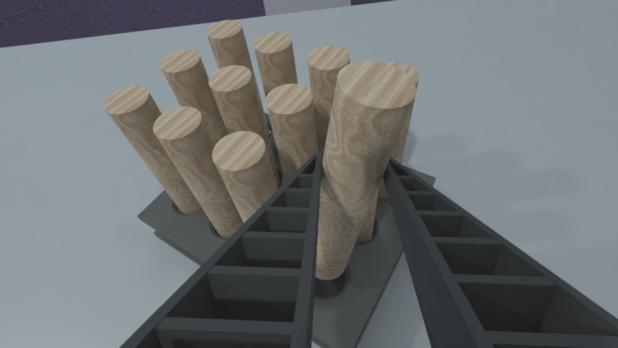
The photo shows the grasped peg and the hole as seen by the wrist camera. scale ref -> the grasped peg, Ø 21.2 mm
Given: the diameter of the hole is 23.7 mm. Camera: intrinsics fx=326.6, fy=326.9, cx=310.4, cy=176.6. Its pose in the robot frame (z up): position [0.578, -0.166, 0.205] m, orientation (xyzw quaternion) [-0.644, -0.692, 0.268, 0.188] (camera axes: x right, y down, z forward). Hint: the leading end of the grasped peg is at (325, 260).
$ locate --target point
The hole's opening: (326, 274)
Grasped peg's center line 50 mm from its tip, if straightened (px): (319, 208)
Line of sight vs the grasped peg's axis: 26.4°
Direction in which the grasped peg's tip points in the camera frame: [-0.09, 0.63, 0.77]

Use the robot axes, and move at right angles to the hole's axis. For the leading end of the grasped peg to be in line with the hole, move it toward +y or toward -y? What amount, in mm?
-y, 0.6 mm

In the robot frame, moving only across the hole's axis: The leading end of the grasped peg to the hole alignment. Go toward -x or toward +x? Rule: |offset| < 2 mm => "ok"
ok

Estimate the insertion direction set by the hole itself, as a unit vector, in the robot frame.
[0.00, 0.00, -1.00]
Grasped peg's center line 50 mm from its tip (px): (341, 205)

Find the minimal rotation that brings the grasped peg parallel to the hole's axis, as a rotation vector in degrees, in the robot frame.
[10, 3, 0]
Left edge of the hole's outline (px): (304, 276)
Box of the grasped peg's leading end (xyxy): [305, 241, 346, 279]
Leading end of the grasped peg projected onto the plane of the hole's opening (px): (327, 272)
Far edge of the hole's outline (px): (323, 254)

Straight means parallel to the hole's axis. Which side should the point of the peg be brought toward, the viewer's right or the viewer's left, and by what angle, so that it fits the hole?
The viewer's right, 10.2°

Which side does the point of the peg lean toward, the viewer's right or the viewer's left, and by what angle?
The viewer's left, 10.2°
